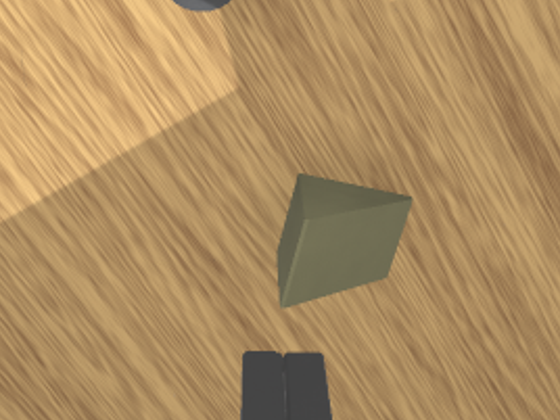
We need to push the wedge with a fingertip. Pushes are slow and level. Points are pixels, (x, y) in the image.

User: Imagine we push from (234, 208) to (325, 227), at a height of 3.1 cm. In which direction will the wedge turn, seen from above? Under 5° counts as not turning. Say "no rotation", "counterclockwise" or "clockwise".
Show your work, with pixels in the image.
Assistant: In the image, it goes mostly right.
The center of mass is at (330, 237). Projected to the push's height, it's at (332, 252).
The push's line passes above the center of mass.
Pushing right, above the center of mass, turns it clockwise.
Answer: clockwise
